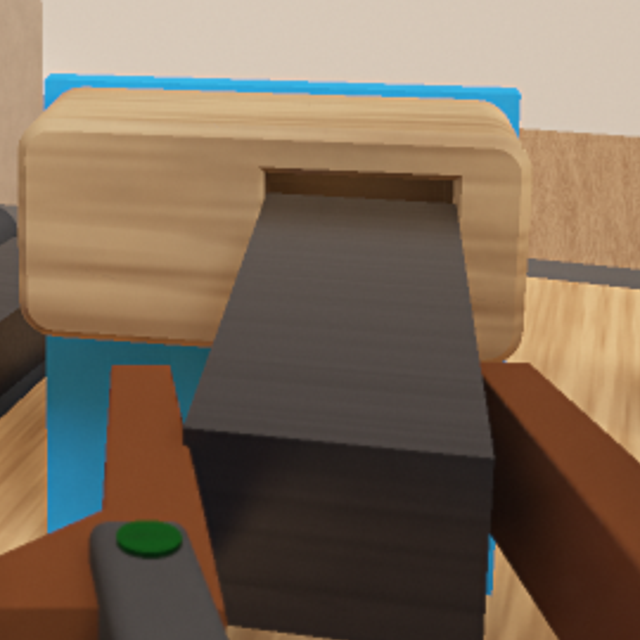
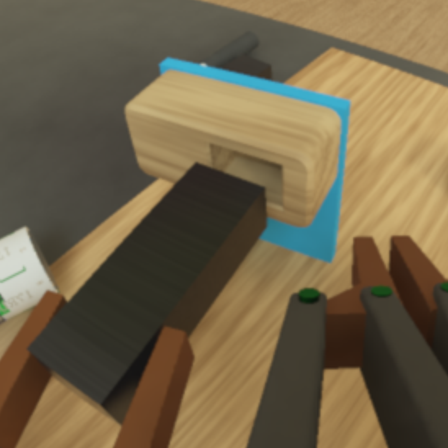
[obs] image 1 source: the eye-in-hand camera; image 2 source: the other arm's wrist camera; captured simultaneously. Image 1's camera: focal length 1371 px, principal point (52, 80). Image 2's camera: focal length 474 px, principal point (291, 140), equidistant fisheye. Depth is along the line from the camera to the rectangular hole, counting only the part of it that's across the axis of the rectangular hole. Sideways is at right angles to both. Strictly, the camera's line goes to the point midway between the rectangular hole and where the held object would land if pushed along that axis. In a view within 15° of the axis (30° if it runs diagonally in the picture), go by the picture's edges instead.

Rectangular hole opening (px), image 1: (356, 242)
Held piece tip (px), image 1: (357, 261)
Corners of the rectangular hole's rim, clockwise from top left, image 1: (264, 174), (454, 182), (448, 311), (261, 300)
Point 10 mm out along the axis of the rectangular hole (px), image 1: (356, 264)
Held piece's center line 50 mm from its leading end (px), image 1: (343, 412)
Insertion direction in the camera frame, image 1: [0.20, -0.18, 0.96]
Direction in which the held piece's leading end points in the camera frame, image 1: [0.24, -0.18, 0.95]
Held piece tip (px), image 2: (231, 194)
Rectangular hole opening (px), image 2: (244, 176)
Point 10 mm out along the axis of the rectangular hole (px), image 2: (229, 196)
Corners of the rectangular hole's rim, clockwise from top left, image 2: (207, 144), (280, 166), (281, 208), (213, 185)
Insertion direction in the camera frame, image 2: [0.41, -0.58, 0.70]
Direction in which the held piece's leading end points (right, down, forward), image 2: [0.44, -0.57, 0.69]
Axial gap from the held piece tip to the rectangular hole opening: 8.8 mm
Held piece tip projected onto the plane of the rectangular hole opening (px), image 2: (244, 176)
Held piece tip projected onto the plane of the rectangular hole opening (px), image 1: (356, 242)
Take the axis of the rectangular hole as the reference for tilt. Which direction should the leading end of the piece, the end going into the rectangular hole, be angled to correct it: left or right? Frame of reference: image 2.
left
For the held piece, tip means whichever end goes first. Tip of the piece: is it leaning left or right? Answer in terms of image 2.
Right.
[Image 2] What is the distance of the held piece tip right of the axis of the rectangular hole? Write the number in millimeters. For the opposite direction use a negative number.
0.1
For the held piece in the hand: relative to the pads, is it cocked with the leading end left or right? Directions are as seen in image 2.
Right
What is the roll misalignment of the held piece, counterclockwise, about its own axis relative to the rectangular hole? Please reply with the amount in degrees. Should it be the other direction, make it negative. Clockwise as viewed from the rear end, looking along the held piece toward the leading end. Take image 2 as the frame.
0.0
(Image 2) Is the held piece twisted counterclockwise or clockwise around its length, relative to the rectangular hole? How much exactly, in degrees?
0.0°
